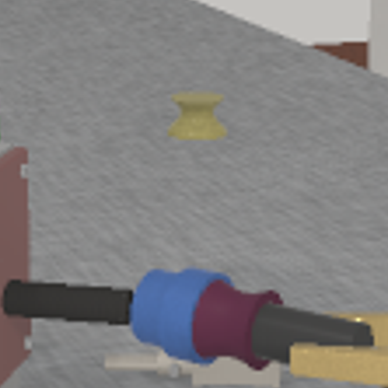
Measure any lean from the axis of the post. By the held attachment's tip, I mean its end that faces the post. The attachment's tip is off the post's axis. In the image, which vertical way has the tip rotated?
Up

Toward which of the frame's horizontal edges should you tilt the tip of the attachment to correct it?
Toward the bottom edge

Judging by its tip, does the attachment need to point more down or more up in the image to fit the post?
down

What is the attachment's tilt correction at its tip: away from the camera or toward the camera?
The tip needs 17° toward the camera.
